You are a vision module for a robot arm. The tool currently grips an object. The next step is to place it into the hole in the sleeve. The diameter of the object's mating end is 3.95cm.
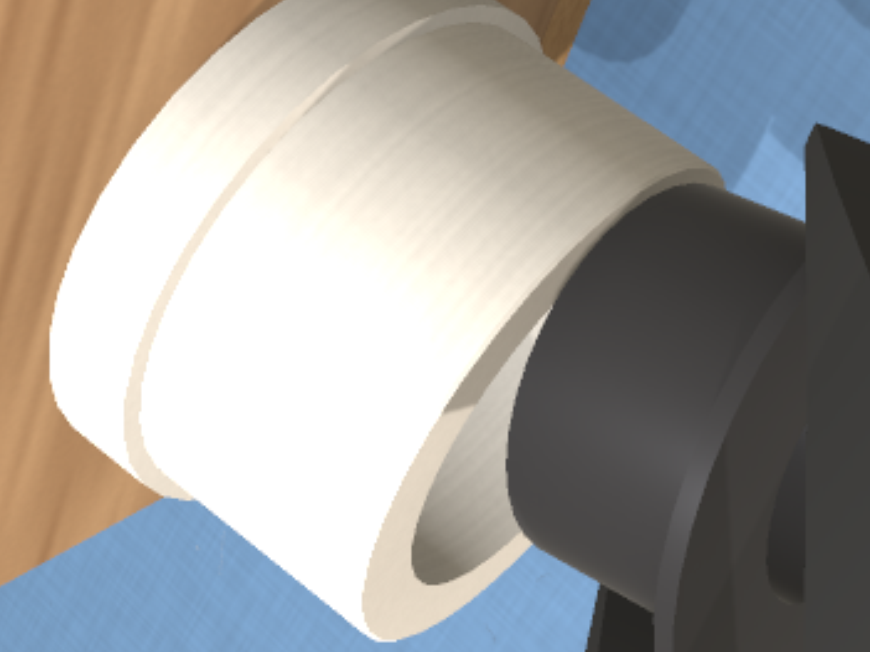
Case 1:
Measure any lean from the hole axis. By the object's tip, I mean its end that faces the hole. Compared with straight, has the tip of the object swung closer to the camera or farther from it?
farther
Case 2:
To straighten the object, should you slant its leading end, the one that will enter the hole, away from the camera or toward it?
toward
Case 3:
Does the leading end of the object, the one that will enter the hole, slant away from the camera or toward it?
away
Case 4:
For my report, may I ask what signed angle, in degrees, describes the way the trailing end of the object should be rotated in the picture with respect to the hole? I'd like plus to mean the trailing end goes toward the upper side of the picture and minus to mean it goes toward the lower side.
-8°
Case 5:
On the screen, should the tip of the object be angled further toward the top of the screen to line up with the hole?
Yes
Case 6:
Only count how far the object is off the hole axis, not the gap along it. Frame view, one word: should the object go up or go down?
down
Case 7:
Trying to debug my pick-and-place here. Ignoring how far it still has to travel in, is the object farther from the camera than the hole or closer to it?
Closer
